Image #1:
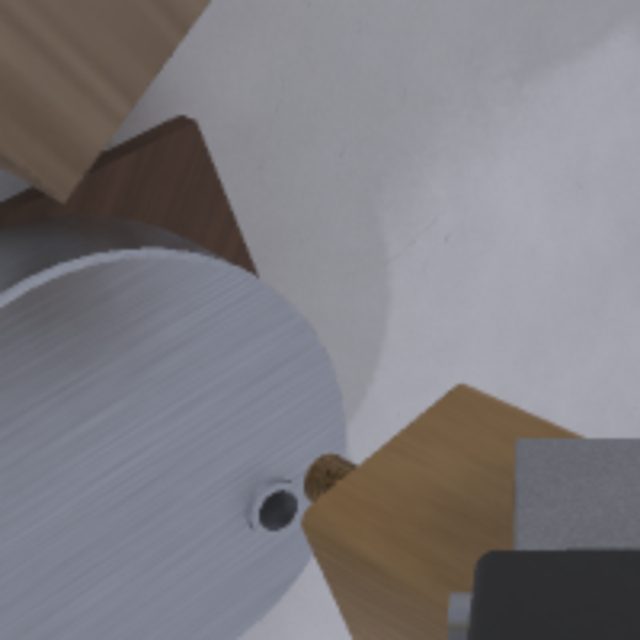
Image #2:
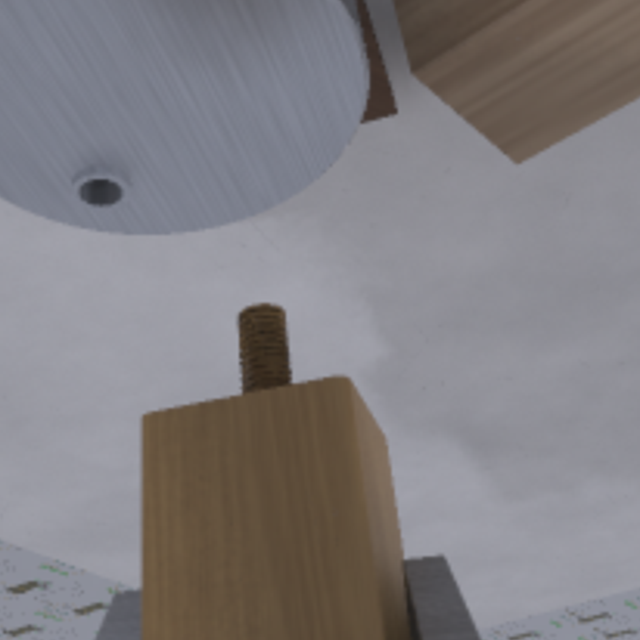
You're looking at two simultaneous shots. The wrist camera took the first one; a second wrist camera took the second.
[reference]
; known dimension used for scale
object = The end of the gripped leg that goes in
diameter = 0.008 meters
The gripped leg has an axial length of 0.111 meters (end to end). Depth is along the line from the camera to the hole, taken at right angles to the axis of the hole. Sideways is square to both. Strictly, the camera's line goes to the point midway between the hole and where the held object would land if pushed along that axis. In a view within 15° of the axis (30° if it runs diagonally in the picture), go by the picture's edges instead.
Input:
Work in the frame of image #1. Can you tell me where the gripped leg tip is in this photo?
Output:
[323, 478]

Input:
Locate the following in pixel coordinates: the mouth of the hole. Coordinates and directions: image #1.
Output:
[278, 510]

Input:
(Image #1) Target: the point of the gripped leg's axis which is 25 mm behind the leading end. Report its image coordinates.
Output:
[448, 546]

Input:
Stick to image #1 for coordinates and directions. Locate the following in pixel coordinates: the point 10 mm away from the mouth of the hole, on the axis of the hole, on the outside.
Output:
[308, 533]

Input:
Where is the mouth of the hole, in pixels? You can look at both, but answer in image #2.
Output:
[101, 192]

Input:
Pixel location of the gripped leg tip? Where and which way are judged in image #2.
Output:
[261, 313]

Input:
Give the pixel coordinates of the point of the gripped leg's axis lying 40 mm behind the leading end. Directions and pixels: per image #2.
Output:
[283, 592]

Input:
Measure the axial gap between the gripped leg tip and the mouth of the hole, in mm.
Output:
37 mm

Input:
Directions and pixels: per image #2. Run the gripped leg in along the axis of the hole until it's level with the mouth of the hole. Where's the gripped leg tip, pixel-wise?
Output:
[249, 140]

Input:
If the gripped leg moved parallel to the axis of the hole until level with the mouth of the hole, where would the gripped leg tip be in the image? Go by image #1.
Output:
[190, 386]

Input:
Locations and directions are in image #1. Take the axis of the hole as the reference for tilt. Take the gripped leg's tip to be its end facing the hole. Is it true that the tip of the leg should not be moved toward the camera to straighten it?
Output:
Yes

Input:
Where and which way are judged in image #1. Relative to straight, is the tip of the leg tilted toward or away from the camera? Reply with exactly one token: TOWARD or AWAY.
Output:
TOWARD

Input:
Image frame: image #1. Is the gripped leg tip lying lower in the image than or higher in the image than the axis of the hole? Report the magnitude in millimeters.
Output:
higher, 9 mm

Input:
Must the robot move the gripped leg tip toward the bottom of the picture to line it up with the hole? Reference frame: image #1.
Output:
yes

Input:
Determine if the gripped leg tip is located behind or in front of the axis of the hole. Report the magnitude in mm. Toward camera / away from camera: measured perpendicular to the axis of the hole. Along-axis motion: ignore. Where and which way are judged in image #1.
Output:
in front, 31 mm

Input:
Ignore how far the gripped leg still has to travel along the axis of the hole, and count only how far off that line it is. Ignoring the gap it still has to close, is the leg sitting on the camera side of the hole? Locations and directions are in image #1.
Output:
Yes

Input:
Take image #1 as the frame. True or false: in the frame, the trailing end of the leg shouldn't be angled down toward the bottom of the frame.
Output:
False
